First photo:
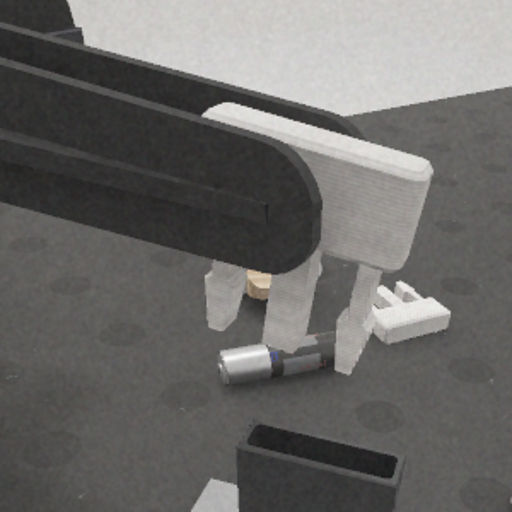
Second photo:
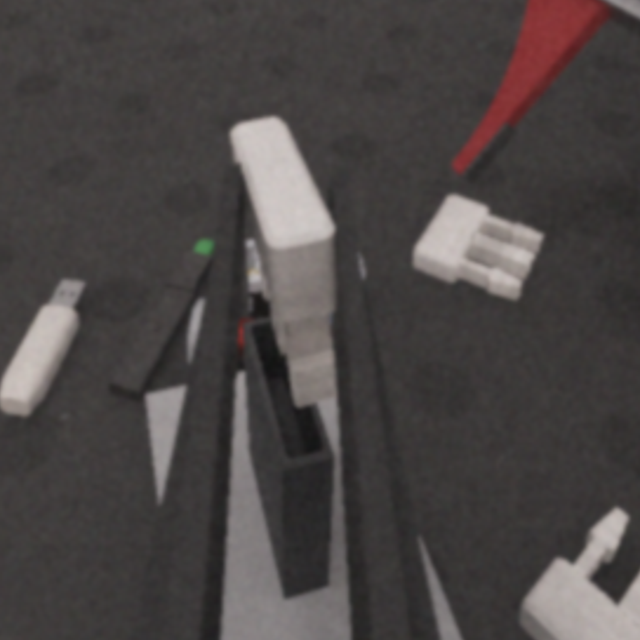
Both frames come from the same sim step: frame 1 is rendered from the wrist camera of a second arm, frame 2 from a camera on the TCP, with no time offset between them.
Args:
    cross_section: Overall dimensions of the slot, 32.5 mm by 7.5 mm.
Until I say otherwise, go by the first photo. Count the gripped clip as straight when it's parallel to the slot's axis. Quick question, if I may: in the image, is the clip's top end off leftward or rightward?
It is off 7° rightward.
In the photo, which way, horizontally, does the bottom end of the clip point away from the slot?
Left
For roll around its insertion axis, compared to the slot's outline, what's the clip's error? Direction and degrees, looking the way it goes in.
Clockwise 2°
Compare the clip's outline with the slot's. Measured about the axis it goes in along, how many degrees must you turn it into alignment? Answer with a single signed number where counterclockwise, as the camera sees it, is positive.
+2 degrees
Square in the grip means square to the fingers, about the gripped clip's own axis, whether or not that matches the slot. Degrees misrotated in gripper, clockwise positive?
-13°
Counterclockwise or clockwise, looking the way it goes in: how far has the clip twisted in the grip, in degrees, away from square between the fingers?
counterclockwise, 13 degrees
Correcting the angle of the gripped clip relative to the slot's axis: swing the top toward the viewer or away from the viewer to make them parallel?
toward
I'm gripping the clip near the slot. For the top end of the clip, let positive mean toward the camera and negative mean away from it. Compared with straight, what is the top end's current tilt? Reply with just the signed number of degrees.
-2
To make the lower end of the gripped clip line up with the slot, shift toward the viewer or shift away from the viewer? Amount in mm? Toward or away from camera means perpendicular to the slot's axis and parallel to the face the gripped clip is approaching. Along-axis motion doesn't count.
toward, 2.6 mm
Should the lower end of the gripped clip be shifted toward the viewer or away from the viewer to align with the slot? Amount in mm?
toward, 2.6 mm
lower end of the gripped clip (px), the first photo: (283,342)
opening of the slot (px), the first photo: (321,450)
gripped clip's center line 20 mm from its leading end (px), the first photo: (301,239)
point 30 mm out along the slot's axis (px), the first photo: (332,327)
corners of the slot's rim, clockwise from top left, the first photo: (257,423), (398,457), (391,480), (244,443)
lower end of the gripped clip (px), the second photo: (296,338)
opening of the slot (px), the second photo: (284,382)
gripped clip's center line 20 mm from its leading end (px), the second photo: (285,250)
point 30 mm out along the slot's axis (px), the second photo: (283,279)
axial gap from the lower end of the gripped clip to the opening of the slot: 24.7 mm
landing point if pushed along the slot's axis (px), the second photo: (296,422)
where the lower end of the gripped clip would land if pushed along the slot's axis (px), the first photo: (281,440)
